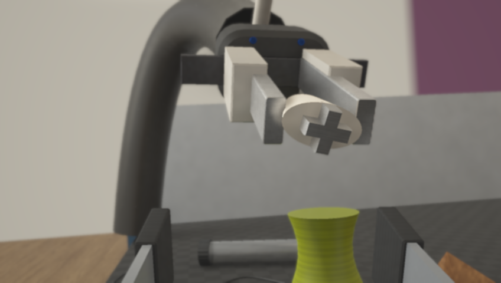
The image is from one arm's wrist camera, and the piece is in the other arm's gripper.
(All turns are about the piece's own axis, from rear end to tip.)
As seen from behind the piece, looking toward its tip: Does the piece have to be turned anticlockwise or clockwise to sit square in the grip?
clockwise
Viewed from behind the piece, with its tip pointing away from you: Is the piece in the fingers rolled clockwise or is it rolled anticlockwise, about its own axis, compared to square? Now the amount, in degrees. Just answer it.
11° anticlockwise
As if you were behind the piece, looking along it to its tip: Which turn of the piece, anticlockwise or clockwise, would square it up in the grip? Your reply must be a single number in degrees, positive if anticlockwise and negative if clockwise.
-11
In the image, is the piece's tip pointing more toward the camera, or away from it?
toward
